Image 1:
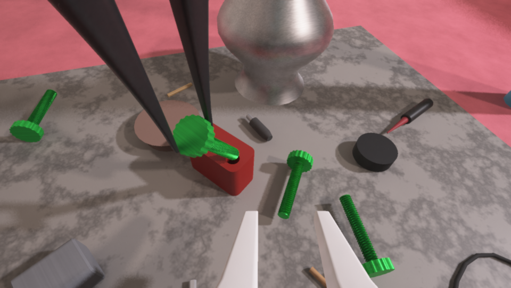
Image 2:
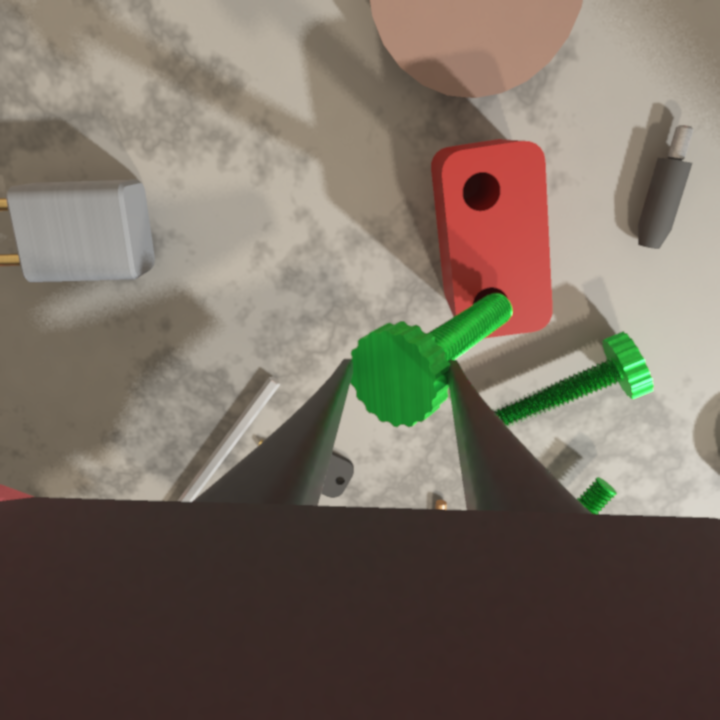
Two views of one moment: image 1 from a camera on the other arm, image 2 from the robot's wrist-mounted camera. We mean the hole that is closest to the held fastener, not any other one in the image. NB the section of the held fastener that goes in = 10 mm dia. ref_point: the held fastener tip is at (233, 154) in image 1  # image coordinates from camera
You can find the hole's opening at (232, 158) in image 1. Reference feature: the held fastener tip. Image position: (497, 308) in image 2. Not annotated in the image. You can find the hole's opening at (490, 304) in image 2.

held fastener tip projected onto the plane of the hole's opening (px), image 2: (494, 304)
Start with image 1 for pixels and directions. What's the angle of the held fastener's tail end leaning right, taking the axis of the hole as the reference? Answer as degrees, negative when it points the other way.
-23
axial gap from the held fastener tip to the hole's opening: 4.9 mm
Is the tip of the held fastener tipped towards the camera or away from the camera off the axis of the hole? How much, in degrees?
25° away
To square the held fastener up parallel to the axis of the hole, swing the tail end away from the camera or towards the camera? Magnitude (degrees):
25° away
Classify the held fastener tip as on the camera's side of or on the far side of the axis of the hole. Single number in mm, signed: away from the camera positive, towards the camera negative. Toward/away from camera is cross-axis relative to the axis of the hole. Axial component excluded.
0.9
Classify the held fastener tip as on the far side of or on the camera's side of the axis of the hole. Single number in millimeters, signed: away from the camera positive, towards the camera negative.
0.9
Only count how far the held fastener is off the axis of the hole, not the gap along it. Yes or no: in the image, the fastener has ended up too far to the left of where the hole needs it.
No
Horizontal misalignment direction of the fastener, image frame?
right
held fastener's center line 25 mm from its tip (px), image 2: (461, 333)
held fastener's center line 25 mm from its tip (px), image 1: (219, 147)
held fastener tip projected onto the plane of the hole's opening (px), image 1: (233, 157)
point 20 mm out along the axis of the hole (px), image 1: (231, 142)
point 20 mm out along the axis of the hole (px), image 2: (502, 323)
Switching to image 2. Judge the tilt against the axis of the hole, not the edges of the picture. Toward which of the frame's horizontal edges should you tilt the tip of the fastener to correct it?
Toward the bottom edge
